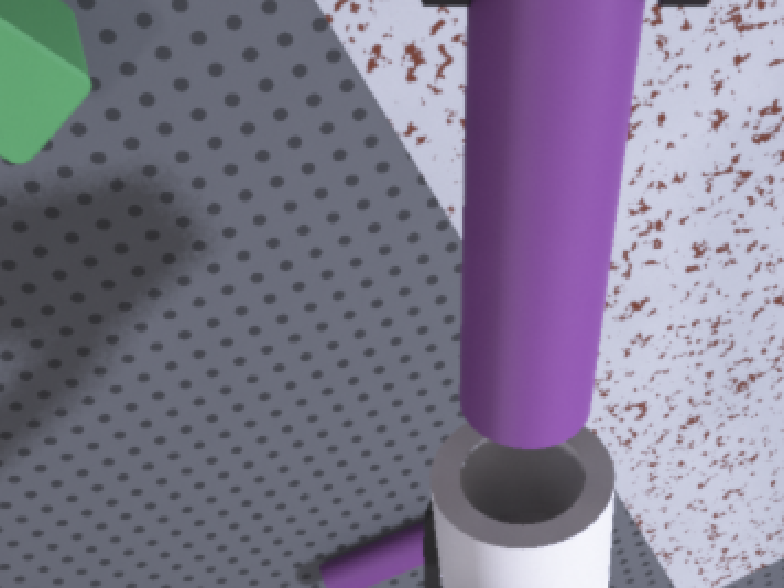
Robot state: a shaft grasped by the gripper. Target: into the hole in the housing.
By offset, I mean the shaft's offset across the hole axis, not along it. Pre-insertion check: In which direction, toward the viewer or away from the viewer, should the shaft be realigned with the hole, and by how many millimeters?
Away from the viewer, 2.0 mm

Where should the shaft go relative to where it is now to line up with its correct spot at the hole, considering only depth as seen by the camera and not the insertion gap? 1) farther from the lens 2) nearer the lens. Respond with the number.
1

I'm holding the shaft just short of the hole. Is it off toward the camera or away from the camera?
It's off toward the camera.

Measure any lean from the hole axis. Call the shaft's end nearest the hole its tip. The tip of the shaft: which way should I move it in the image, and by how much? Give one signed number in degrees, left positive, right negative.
-4°

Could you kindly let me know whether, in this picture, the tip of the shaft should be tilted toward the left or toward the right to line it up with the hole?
The tip should be tilted toward the right.

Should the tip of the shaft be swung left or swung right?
It should be swung right.
